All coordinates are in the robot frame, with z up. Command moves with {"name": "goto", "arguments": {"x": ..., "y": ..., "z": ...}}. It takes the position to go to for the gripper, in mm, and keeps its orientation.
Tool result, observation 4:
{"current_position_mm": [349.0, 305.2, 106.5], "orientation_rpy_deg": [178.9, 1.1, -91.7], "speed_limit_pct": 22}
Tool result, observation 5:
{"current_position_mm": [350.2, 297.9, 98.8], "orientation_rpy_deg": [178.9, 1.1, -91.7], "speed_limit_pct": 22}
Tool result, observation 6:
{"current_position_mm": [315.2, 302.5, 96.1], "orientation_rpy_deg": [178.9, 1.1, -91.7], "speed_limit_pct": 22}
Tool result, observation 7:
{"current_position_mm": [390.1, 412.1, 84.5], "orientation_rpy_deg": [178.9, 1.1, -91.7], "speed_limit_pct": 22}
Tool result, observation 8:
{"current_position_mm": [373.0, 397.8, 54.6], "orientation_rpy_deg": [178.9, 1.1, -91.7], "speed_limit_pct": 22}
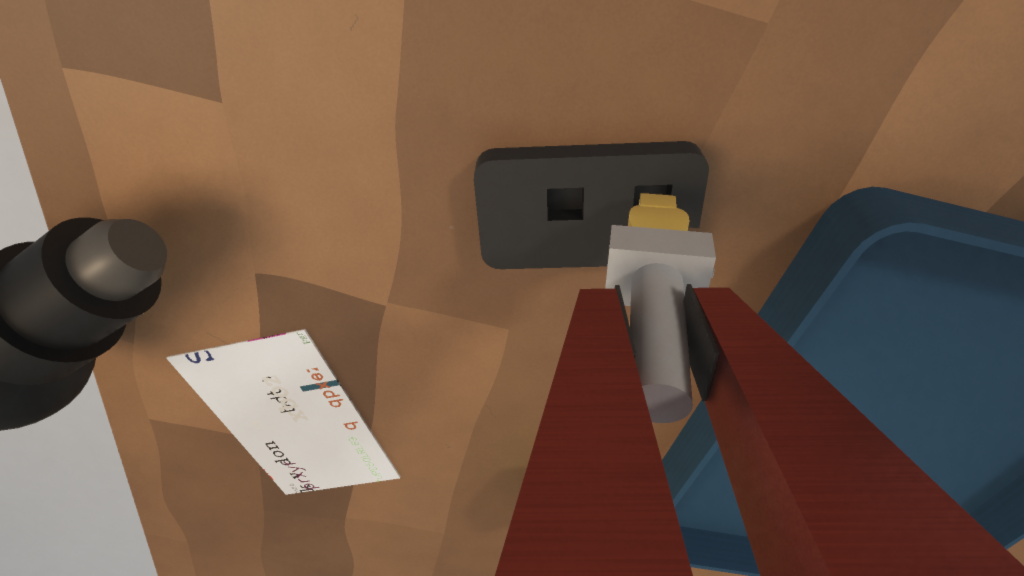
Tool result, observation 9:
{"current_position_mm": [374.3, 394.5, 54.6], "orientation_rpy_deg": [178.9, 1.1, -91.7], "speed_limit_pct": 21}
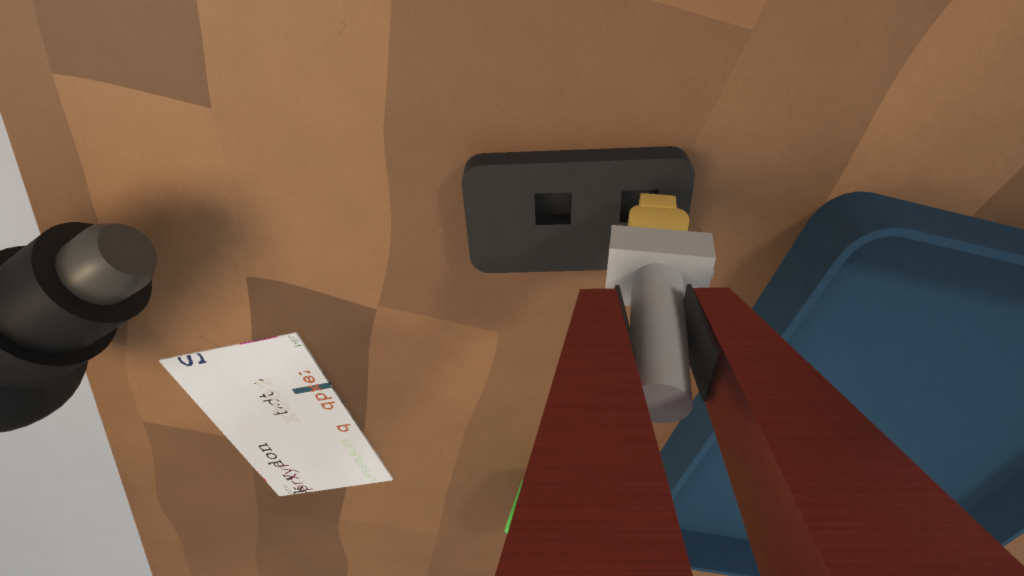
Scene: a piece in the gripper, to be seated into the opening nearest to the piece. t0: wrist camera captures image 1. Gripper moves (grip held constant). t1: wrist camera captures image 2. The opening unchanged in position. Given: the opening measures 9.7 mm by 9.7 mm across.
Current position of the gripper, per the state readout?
[374.3, 394.5, 54.6]
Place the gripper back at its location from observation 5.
{"name": "goto", "arguments": {"x": 350.2, "y": 297.9, "z": 98.8}}
